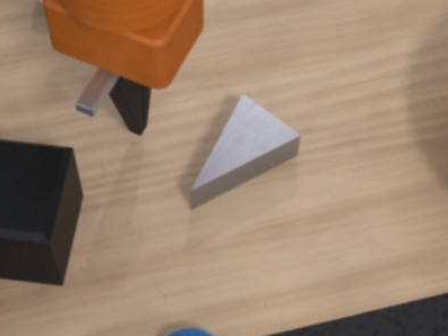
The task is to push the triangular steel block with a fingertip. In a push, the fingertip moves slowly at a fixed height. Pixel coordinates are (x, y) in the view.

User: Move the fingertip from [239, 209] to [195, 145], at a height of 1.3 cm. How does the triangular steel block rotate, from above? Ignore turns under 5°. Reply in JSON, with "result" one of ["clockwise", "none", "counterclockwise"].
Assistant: {"result": "clockwise"}
